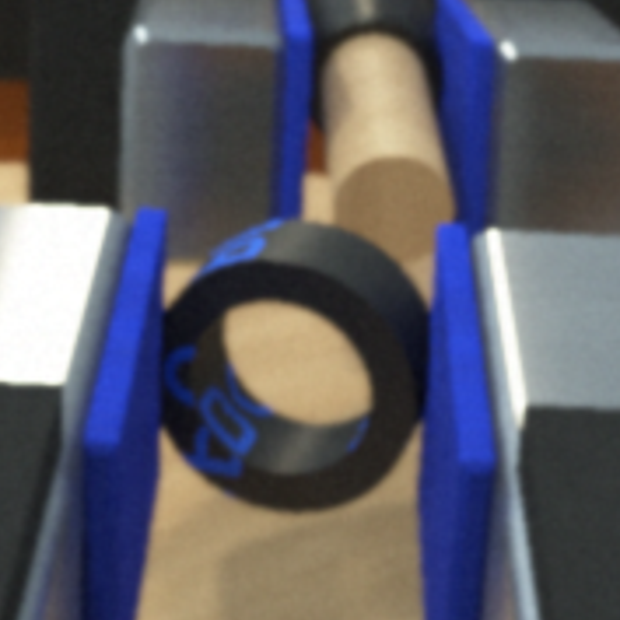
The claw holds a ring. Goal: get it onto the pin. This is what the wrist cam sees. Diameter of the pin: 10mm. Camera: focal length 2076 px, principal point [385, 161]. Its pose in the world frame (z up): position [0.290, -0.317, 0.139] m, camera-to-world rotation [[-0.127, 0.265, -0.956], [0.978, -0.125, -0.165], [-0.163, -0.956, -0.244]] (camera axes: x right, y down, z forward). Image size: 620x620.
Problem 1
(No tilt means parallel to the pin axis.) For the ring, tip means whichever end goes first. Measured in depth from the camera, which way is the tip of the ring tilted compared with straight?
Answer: Away from the camera
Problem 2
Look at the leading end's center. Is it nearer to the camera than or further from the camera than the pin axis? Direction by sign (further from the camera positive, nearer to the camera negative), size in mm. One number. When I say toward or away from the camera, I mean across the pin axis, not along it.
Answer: -1.9
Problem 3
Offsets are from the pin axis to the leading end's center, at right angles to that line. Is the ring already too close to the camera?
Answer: Yes
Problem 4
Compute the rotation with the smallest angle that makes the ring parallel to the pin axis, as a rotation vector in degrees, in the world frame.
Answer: [2, 5, 17]
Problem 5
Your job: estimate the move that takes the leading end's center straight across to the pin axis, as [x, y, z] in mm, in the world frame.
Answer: [-1.5, 6.9, -2.3]
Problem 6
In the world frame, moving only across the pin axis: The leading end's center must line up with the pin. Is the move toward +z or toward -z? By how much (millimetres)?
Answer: 2.3 mm -z
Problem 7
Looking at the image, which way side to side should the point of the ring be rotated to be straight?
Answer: Left
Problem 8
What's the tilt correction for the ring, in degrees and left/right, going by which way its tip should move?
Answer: 17° left
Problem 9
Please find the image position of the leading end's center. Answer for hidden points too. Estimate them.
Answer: [310, 342]
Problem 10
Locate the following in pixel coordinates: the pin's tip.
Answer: [392, 211]
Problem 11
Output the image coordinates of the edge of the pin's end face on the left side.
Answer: [332, 217]
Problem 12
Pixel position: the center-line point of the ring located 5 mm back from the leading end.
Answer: [290, 372]
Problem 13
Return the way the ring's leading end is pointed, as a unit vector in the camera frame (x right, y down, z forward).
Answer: [0.24, -0.33, 0.91]
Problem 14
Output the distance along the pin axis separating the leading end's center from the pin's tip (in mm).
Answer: 25.5
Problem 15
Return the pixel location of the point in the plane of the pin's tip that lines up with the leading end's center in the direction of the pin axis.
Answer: [302, 200]
